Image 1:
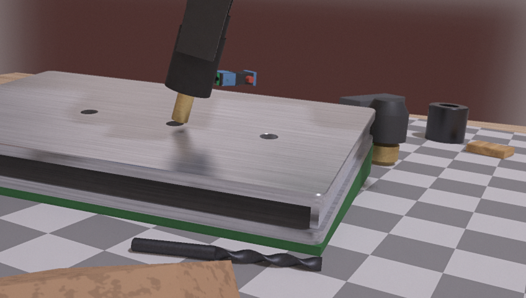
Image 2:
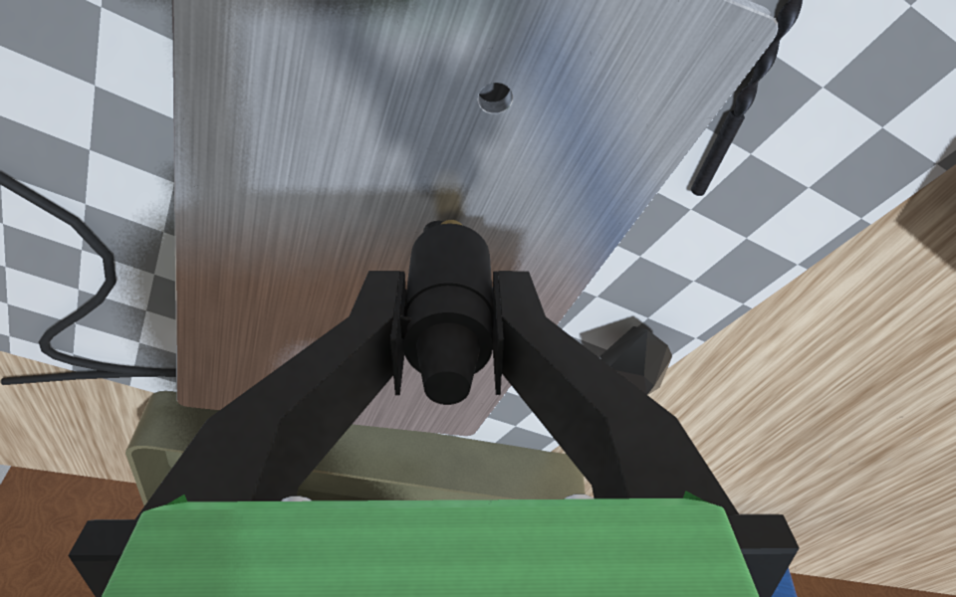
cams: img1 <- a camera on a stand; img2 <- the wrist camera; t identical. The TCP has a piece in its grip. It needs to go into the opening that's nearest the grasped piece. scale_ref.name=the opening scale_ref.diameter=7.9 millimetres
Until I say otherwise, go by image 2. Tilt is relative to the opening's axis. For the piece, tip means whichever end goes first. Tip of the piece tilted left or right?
Right
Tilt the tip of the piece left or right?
Left
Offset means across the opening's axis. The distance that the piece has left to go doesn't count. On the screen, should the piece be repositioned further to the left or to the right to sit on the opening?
It should be repositioned further to the left.
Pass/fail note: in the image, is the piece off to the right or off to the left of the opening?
Off to the right
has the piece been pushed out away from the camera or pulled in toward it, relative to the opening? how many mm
pulled in toward the camera, 2.5 mm
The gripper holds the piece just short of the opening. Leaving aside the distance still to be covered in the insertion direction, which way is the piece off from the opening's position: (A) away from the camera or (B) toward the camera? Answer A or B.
B
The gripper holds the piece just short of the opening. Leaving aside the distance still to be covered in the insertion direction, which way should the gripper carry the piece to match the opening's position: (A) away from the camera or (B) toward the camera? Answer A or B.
A
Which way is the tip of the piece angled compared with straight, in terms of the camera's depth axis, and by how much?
Away from the camera, 15°
